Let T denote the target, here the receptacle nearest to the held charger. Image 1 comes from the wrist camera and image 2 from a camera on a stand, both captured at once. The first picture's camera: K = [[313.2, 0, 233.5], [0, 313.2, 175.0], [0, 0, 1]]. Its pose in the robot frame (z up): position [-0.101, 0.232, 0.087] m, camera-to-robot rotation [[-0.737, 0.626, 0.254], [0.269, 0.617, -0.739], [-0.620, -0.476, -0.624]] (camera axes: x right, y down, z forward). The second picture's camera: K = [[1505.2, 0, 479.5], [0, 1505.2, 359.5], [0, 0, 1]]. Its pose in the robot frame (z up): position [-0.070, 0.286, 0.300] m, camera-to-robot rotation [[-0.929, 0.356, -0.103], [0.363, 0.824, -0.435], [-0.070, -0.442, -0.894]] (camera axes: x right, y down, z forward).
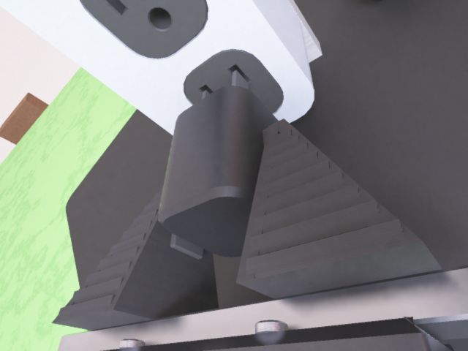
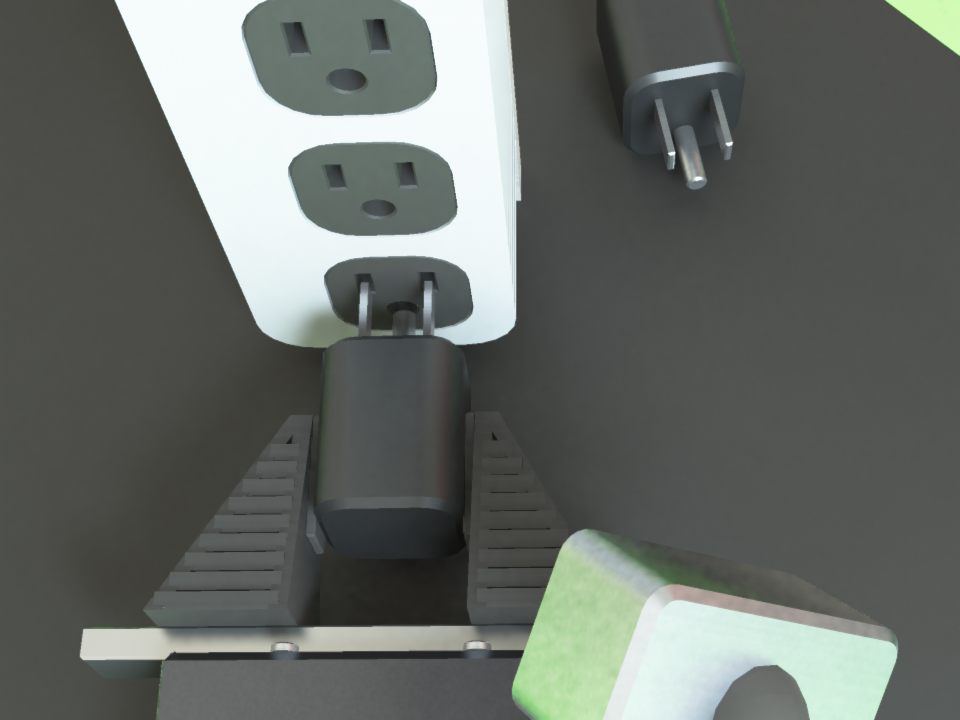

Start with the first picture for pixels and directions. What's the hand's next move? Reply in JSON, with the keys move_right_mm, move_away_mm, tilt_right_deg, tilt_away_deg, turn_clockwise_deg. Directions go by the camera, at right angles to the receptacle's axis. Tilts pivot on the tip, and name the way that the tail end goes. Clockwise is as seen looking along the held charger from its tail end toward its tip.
{"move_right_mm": -0.3, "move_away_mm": 0.2, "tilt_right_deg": 0, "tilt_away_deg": 0, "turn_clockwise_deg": 0}
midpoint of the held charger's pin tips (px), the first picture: (234, 96)
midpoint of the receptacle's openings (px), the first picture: (234, 95)
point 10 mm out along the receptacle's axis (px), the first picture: (233, 115)
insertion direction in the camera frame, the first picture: [0.03, -0.81, 0.59]
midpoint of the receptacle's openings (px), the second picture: (399, 295)
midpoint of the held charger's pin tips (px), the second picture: (401, 300)
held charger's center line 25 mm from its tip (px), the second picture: (397, 412)
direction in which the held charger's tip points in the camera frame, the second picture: [0.01, -0.90, 0.44]
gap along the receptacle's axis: 1 mm
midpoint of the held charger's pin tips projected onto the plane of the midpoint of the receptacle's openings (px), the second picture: (401, 295)
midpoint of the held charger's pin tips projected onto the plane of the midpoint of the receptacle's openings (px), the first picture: (234, 94)
